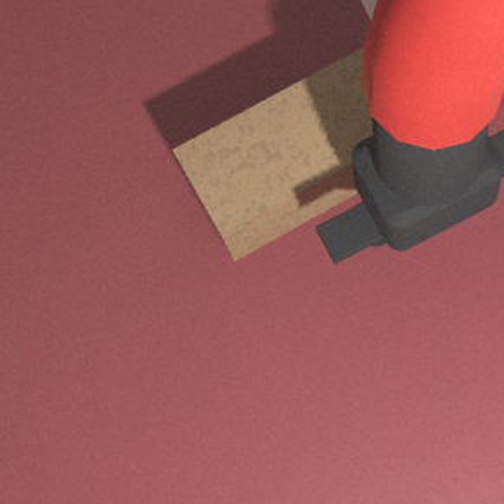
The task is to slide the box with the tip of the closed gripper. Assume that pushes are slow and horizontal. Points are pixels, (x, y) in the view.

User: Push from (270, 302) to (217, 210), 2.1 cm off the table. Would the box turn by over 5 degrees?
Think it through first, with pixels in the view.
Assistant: In the view, it goes mostly up.
The center of mass is at (297, 156).
The push's line passes left of the center of mass.
Pushing up, left of the center of mass, turns it clockwise.
Answer: Yes.
